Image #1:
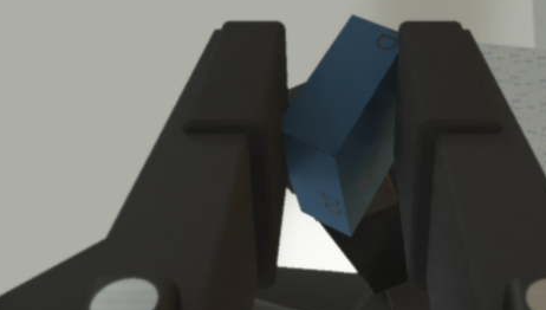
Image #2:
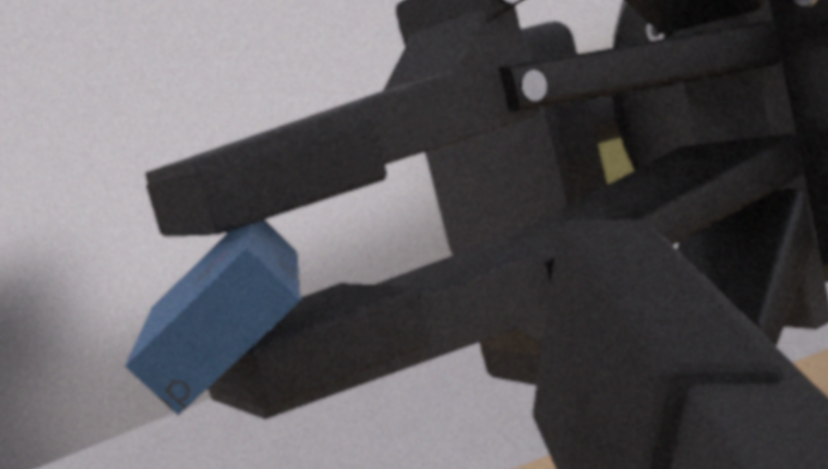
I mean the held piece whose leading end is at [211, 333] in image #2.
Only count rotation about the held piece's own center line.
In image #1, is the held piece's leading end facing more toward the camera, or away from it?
away

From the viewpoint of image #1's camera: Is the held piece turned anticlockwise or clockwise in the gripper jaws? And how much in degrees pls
29° clockwise

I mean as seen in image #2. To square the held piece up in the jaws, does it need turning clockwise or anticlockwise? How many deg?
29° clockwise

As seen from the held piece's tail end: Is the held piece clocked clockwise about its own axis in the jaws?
yes
